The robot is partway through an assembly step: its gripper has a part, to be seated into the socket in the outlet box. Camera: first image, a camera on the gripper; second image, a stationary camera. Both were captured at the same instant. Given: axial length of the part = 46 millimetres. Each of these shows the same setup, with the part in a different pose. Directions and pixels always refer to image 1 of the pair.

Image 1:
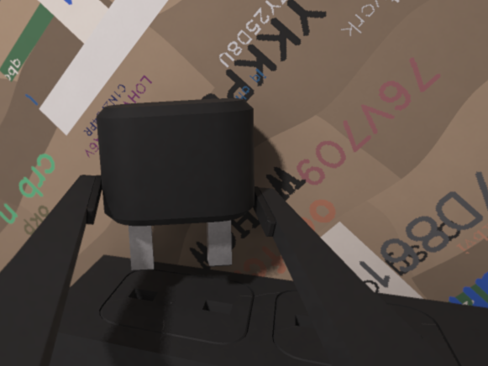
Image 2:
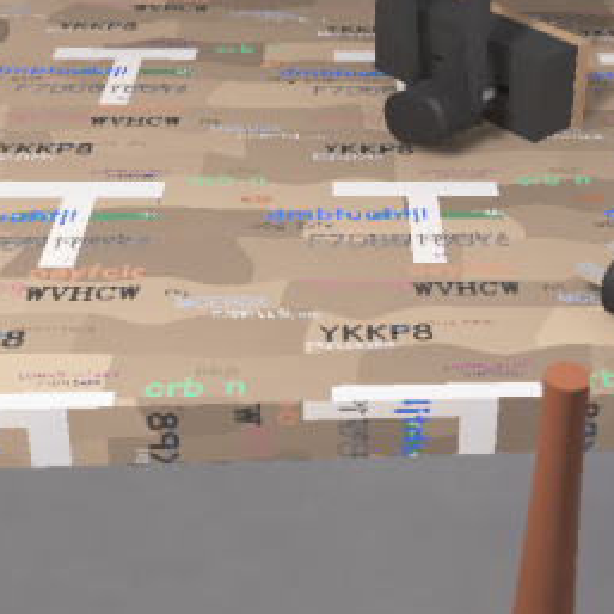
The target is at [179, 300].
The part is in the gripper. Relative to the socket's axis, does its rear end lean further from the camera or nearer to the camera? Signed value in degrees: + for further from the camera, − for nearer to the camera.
1

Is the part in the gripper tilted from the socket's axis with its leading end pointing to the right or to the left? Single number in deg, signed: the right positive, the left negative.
3

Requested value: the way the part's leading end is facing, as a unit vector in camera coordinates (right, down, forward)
[0.06, 0.98, 0.19]

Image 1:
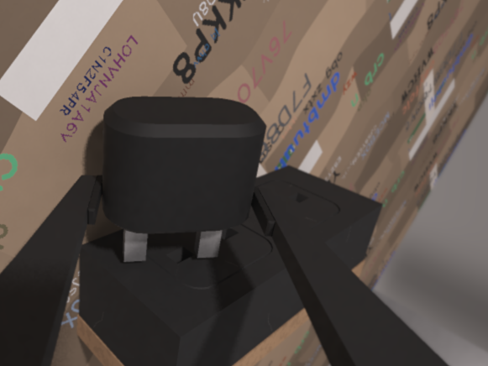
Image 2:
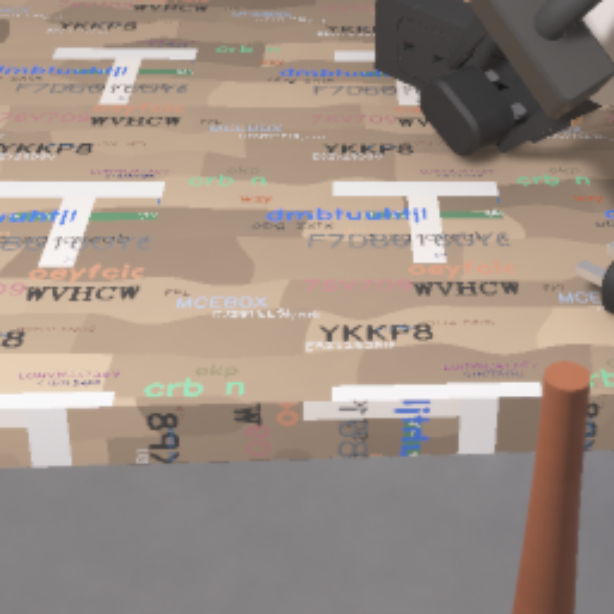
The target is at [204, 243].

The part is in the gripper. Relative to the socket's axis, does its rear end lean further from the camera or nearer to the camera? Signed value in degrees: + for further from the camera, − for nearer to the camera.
-2

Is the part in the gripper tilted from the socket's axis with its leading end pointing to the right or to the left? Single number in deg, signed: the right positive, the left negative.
0

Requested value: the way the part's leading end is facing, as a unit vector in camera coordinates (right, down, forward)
[-0.07, 0.89, 0.44]

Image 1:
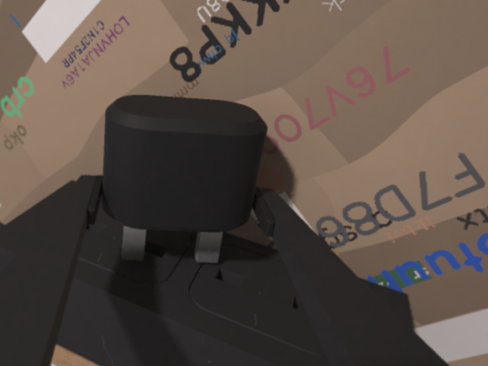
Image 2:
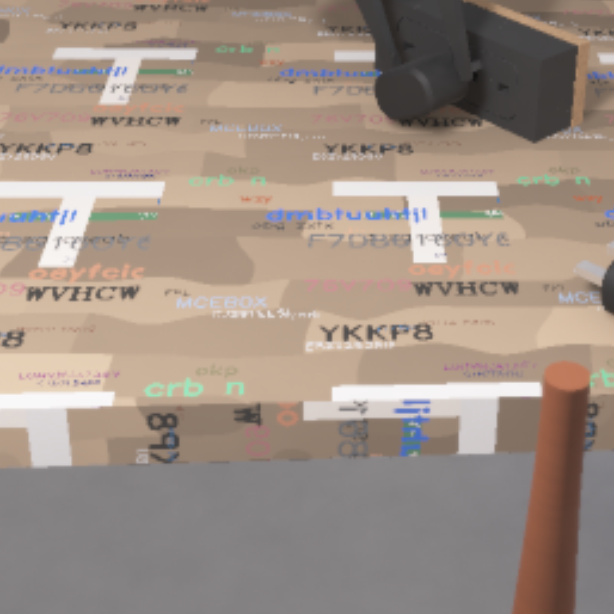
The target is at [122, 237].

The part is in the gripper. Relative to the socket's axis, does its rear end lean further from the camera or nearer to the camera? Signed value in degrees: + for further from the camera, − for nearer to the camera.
2

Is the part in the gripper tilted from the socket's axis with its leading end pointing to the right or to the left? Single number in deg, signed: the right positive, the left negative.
2

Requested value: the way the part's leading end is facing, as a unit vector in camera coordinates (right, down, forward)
[-0.08, 0.91, 0.40]

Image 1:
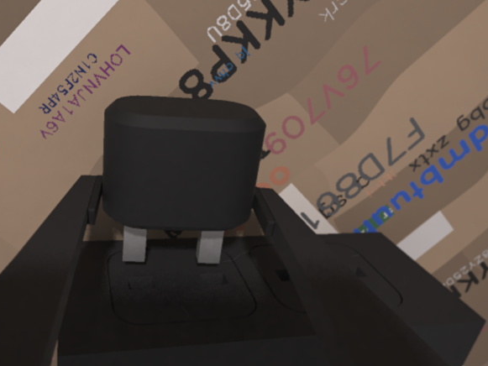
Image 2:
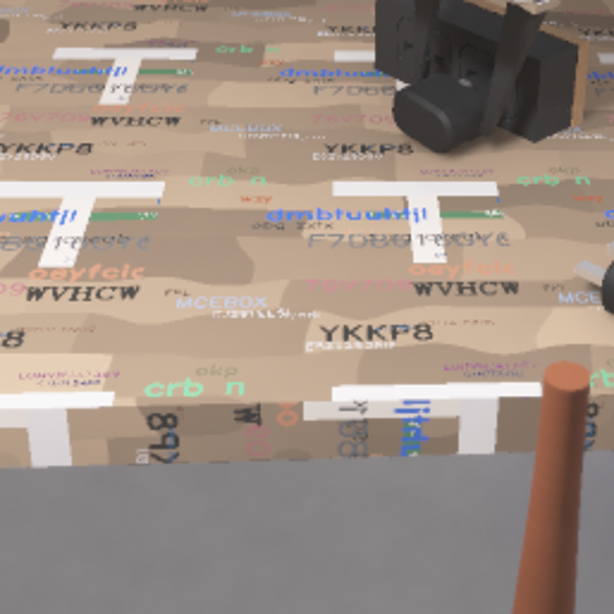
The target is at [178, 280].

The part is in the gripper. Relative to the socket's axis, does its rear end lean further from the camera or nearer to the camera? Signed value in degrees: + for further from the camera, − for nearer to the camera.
2

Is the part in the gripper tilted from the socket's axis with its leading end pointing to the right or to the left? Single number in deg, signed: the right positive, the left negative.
1

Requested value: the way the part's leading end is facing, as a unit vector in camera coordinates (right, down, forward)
[-0.07, 0.93, 0.37]

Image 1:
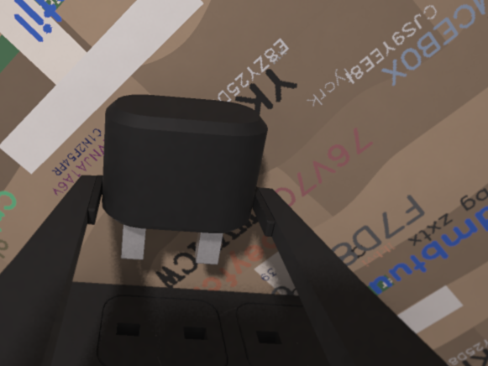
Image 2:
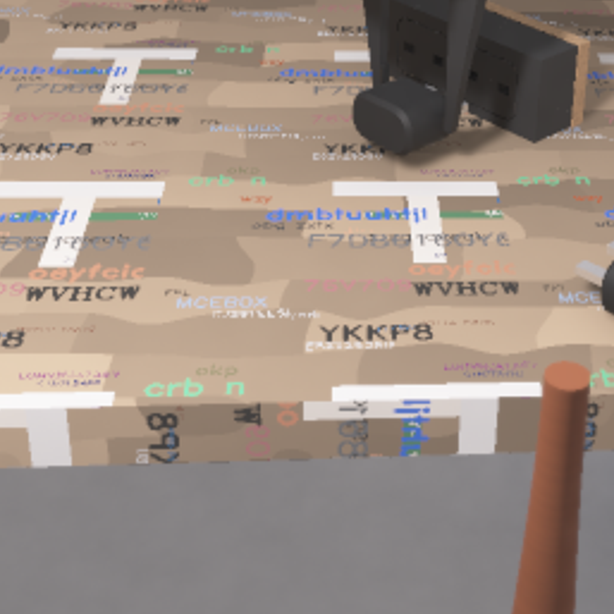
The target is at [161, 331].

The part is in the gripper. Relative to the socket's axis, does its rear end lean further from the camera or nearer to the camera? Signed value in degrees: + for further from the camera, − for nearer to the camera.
0

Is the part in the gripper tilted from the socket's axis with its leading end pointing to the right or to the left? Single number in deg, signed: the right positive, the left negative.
0

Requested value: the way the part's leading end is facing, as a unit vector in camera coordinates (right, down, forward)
[-0.09, 0.91, 0.40]

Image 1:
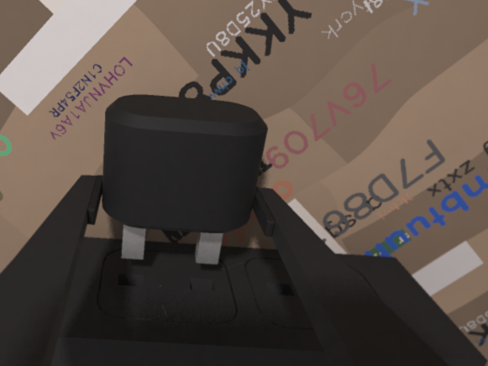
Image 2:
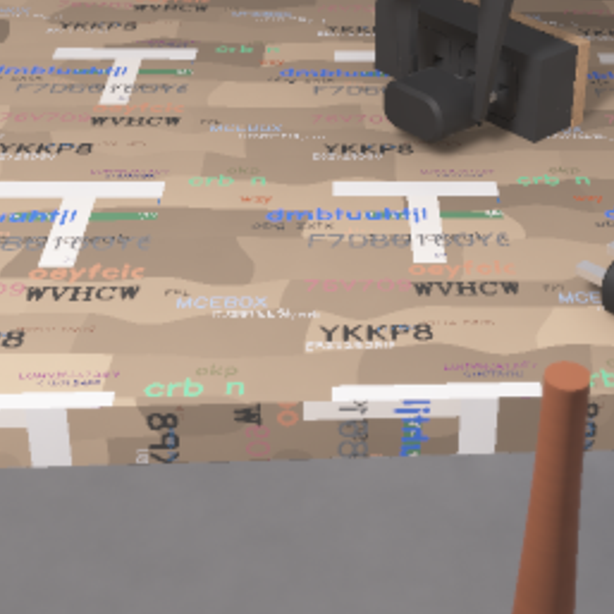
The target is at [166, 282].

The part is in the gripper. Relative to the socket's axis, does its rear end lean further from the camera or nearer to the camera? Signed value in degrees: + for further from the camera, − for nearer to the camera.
0

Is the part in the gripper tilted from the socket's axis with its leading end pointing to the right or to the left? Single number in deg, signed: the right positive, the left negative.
0

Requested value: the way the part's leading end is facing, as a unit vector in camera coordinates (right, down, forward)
[-0.08, 0.91, 0.40]
